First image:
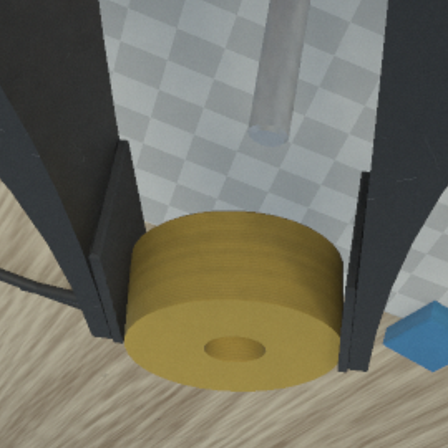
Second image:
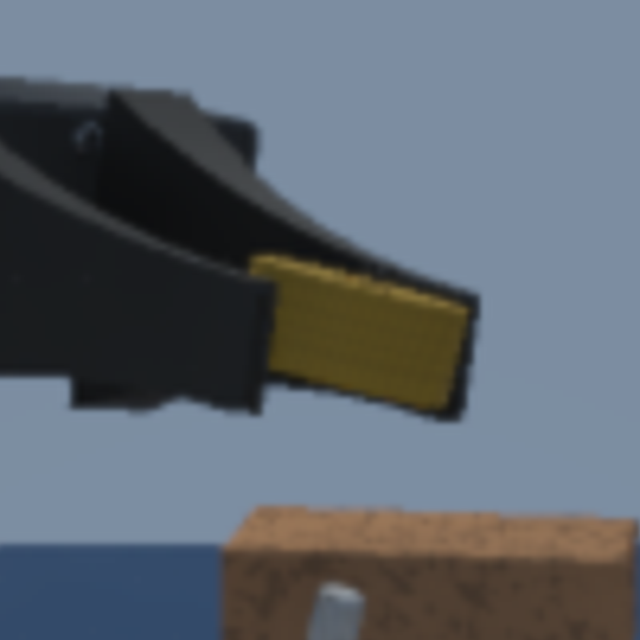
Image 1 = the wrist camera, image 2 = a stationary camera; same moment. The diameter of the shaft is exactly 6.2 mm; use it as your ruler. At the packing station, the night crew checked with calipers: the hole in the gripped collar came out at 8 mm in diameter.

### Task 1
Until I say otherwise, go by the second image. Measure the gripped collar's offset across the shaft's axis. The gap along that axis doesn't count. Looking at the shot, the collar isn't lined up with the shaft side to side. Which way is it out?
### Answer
Left
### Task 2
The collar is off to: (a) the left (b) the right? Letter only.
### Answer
a
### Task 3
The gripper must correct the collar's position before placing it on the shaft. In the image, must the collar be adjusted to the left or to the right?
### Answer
To the right
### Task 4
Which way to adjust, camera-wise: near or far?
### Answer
Near.
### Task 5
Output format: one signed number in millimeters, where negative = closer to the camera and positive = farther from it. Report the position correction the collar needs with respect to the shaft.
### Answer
-8
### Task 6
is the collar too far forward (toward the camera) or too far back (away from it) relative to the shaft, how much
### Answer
too far back, 8 mm
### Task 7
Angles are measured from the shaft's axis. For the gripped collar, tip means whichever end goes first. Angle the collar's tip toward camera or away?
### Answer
away
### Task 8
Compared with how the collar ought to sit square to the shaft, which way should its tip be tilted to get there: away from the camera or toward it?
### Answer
Away from the camera
